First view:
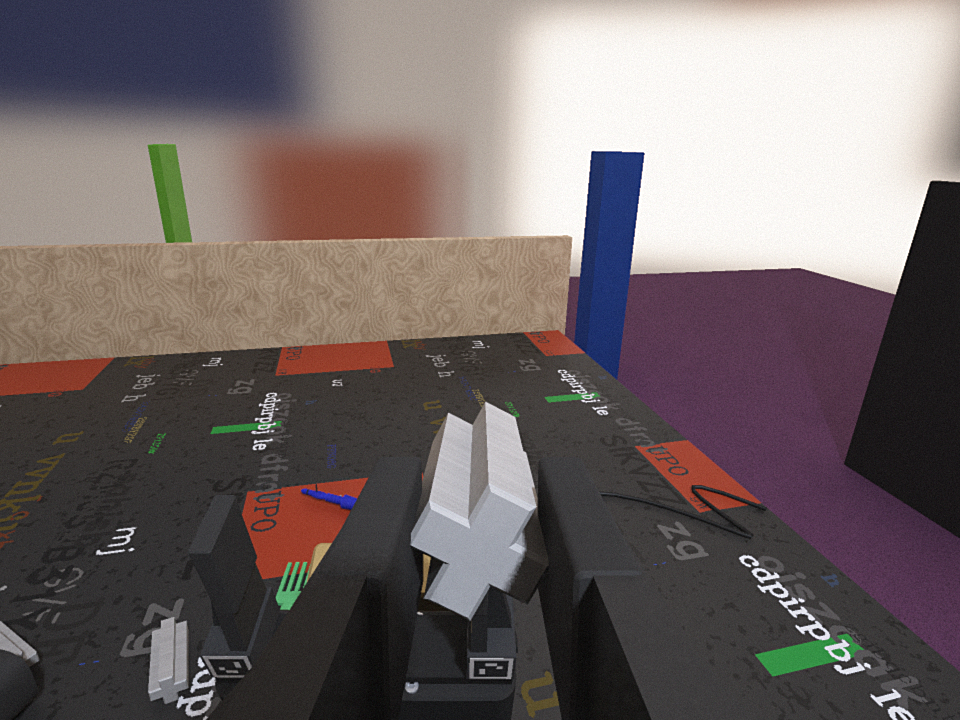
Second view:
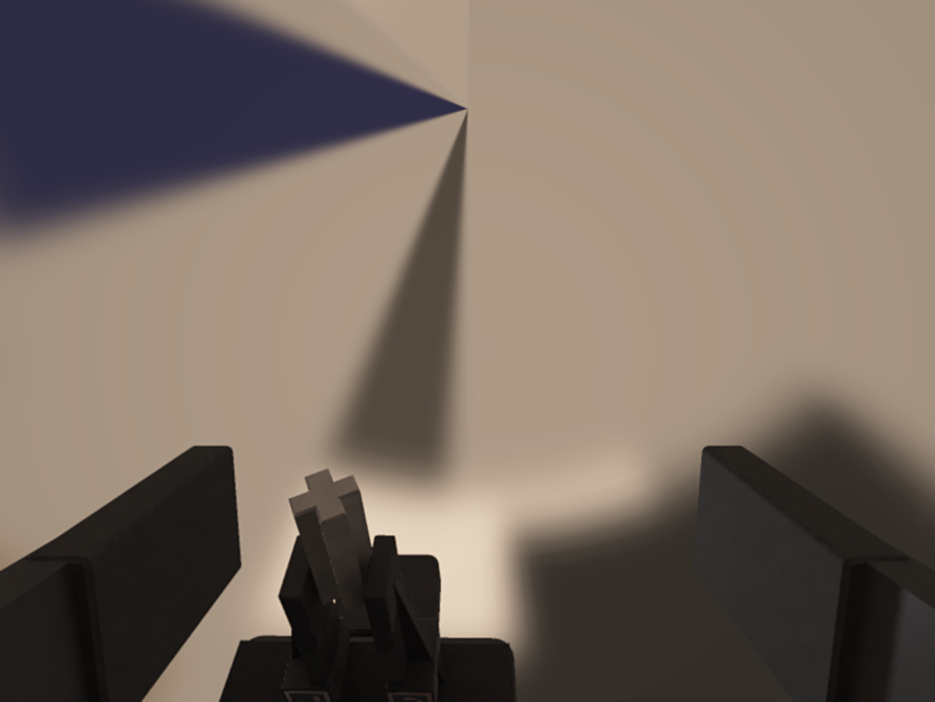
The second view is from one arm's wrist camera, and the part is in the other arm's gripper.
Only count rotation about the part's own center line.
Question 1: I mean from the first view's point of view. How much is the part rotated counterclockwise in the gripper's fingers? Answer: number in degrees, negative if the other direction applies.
-28
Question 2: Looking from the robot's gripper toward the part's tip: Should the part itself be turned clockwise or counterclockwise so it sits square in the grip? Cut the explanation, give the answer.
counterclockwise
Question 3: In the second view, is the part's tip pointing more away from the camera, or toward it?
toward
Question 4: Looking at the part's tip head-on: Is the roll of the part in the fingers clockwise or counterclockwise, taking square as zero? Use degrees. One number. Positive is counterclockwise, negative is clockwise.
28
